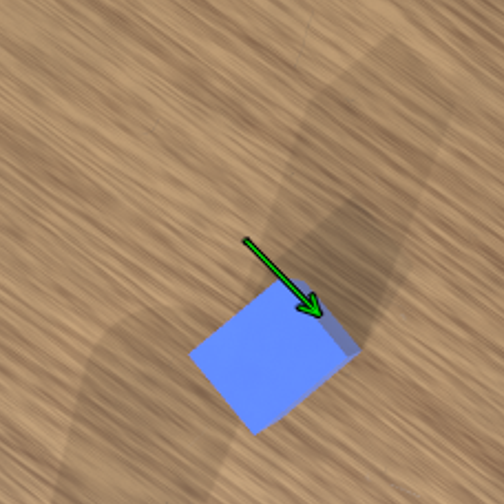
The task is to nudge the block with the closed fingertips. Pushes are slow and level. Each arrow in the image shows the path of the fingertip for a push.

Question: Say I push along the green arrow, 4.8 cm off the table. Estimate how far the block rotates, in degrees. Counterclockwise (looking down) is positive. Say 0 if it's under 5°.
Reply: -41
